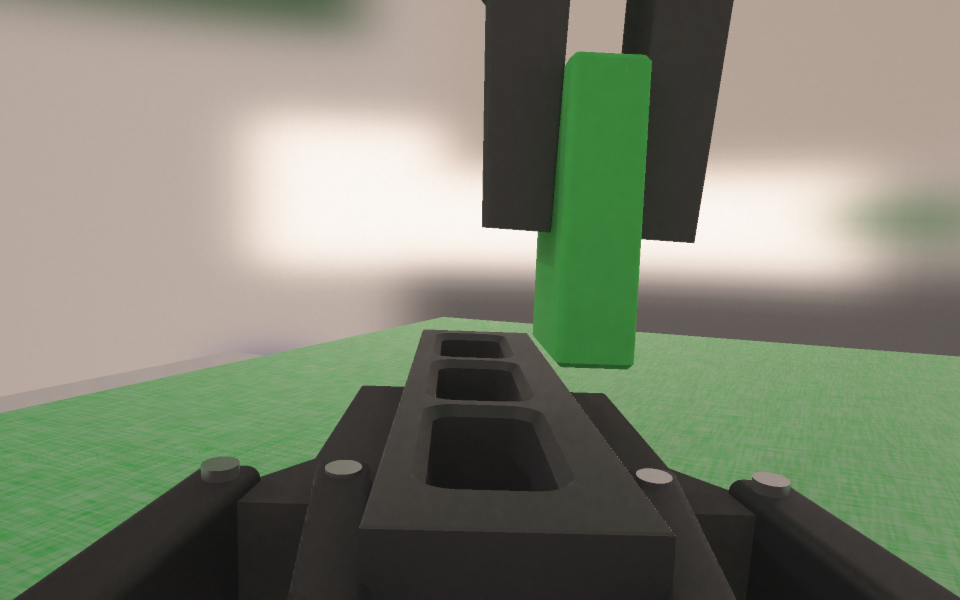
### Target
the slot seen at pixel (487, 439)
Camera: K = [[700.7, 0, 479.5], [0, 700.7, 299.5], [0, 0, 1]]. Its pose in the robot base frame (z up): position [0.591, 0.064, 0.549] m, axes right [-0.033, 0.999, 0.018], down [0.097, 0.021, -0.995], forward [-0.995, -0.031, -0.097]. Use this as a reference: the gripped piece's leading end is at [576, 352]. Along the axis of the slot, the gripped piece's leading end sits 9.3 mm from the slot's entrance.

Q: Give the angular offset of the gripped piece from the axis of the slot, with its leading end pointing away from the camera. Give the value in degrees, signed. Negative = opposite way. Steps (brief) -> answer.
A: If it were straight, the gripped piece would be seen about 81° from end-on
It's seen about 82° from end-on
Its rear end leans 82 - 81 = 1° away from the camera, so its leading end points towards the camera
Answer: -1

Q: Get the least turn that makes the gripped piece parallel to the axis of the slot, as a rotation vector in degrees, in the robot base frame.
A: [0, 1, 0]

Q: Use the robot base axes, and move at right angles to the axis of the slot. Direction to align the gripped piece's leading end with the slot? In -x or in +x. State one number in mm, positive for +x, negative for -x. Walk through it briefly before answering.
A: Move right ≈ -11.8 mm, along [0.06, 1.00, -0.02]
Move away from the camera ≈ -17.3 mm, along [-1.00, 0.06, -0.01]
x: -11.8 × 0.06 + -17.3 × -1.0 = 16.6 mm
Answer: +16.6

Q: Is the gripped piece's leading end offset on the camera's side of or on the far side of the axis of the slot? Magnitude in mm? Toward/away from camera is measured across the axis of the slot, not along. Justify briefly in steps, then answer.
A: Leading end at [576, 352], slot at [487, 439]
Gap along the axis ≈ 9.3 mm
Pushed straight in, it lands at [573, 411]
Its miss has a component of 32.4 px away from the camera
Scale that way ≈ 1.87 px/mm
Offset = 32.4 / 1.87 = 17.3 mm
Answer: far side, 17.3 mm

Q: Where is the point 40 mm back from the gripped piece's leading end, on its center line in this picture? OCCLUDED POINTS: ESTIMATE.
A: [590, 83]

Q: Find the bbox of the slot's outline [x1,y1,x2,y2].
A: [424, 405, 565, 486]

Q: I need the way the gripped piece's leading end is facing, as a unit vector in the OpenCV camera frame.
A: [-0.04, 1.00, 0.08]

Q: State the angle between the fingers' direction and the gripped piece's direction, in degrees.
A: 2 deg

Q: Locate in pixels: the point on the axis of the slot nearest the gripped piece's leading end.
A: [490, 368]
